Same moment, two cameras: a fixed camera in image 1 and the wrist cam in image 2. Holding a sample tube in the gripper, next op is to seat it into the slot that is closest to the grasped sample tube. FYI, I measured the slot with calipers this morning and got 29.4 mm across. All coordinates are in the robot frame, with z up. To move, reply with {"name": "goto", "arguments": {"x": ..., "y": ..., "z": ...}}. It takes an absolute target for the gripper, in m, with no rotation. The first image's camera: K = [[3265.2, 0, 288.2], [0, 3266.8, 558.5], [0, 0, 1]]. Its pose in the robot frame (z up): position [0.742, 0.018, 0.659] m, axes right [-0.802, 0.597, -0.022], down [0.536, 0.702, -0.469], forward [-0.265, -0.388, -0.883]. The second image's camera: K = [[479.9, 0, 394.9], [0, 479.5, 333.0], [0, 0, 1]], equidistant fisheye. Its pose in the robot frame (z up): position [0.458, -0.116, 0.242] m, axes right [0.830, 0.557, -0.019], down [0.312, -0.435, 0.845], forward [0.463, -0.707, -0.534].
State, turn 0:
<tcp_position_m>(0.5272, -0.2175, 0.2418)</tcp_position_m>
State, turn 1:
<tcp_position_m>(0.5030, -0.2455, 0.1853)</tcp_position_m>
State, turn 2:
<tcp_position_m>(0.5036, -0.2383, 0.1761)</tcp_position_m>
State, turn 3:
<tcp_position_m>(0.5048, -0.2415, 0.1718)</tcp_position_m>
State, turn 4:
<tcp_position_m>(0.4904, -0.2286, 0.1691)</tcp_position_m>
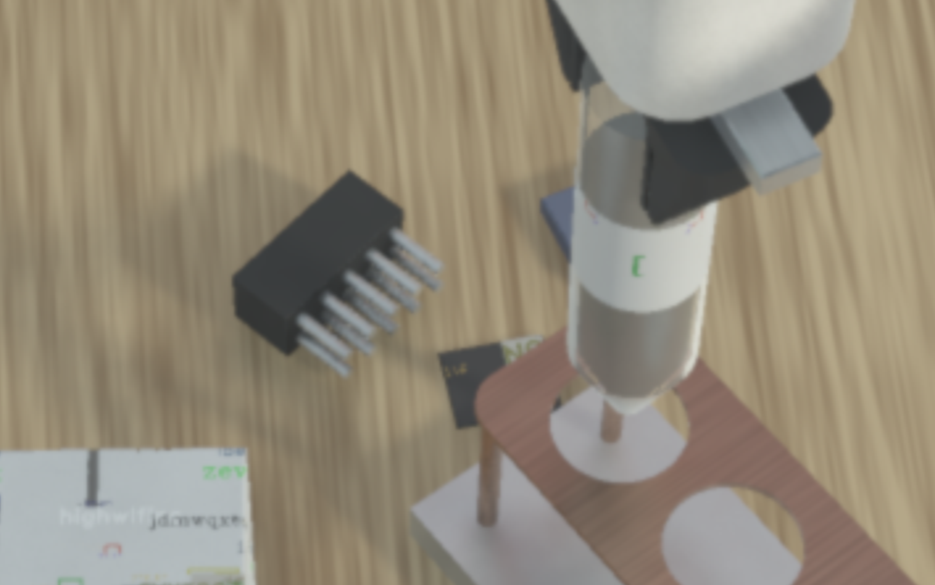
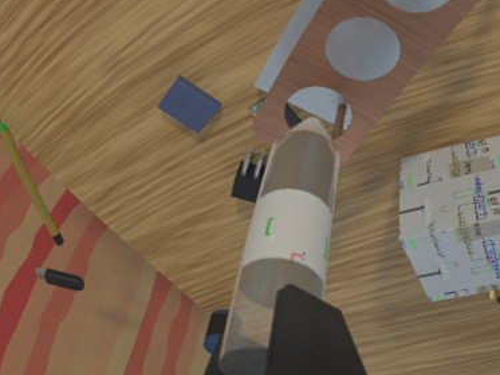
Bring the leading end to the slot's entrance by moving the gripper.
{"name": "goto", "arguments": {"x": 0.4916, "y": -0.2288, "z": 0.1613}}

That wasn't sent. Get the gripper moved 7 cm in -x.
{"name": "goto", "arguments": {"x": 0.4204, "y": -0.2286, "z": 0.1691}}

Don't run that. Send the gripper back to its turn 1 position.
{"name": "goto", "arguments": {"x": 0.5030, "y": -0.2455, "z": 0.1853}}
